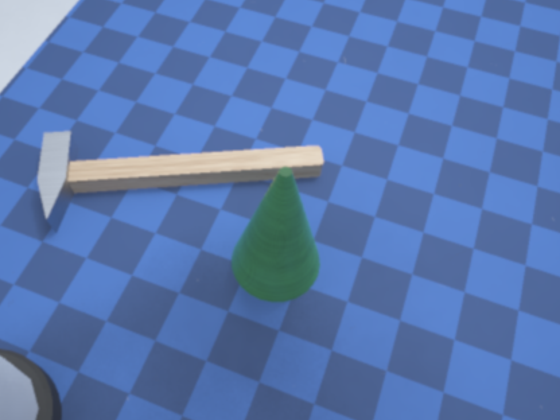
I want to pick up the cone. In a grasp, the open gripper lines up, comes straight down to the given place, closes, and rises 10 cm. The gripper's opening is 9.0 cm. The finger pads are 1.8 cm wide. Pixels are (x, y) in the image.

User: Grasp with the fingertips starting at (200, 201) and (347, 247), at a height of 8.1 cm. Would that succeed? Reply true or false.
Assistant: false
